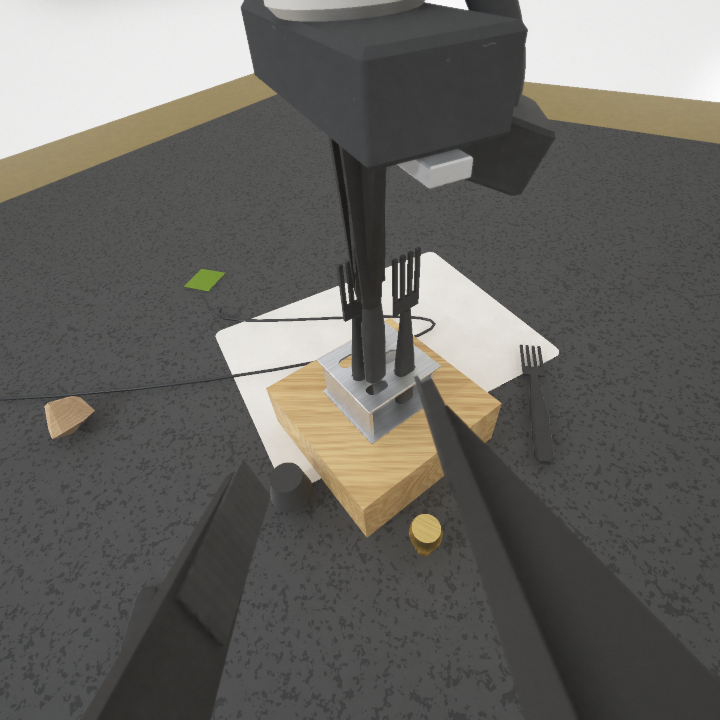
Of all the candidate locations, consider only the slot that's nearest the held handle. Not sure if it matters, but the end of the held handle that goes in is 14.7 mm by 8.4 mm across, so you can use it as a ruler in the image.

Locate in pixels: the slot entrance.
(376, 386)
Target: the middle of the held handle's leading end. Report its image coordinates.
(375, 379)
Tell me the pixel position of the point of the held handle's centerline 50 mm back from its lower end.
(372, 321)
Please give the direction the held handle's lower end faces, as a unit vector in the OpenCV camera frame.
[0.06, 0.68, 0.73]
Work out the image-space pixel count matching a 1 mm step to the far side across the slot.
1.2
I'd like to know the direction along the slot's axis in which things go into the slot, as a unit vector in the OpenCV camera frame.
[0.07, 0.68, 0.73]
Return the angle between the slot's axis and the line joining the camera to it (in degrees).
40°
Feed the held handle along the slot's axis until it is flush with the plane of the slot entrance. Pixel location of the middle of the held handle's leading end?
(376, 387)
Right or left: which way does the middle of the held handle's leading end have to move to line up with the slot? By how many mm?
0 mm
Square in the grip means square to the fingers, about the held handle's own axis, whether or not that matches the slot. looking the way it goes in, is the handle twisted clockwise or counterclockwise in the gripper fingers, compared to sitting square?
counterclockwise
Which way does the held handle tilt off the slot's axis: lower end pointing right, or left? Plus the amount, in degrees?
0°
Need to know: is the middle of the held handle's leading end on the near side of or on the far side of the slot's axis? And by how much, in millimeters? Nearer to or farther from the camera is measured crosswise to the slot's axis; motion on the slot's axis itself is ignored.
0 mm
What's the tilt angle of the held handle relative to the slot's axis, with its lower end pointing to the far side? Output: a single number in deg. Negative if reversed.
0
